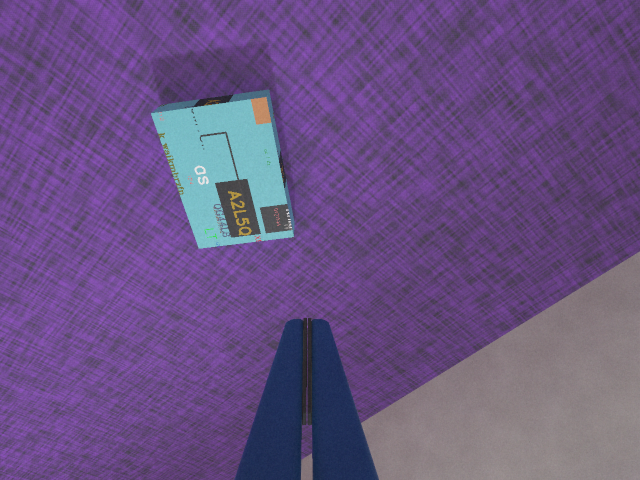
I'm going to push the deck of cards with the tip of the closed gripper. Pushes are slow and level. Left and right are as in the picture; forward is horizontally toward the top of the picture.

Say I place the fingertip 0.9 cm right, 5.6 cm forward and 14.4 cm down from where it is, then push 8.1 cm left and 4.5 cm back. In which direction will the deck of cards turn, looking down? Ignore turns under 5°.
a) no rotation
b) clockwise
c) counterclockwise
c
